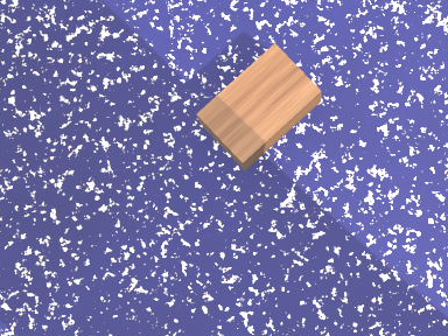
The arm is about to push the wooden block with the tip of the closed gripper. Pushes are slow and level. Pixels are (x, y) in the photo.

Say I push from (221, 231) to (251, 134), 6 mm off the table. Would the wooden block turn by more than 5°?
No
